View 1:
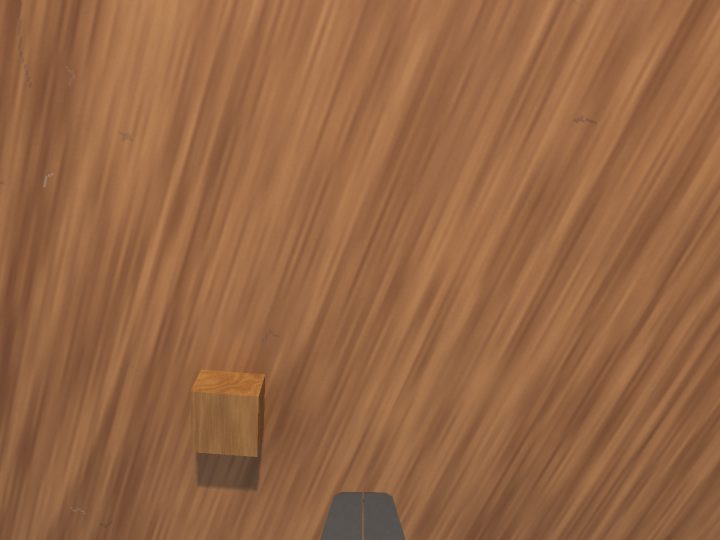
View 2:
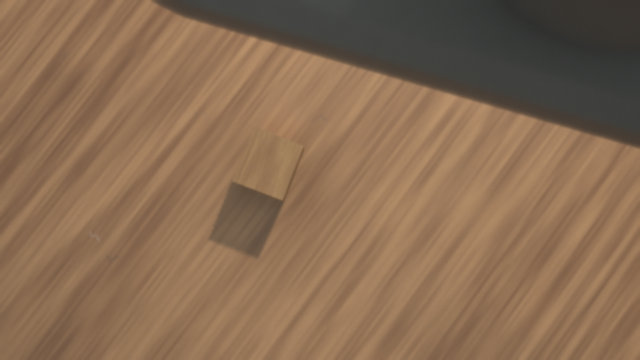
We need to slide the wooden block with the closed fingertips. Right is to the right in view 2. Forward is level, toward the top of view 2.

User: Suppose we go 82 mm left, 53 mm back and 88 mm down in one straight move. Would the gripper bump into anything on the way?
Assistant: No.
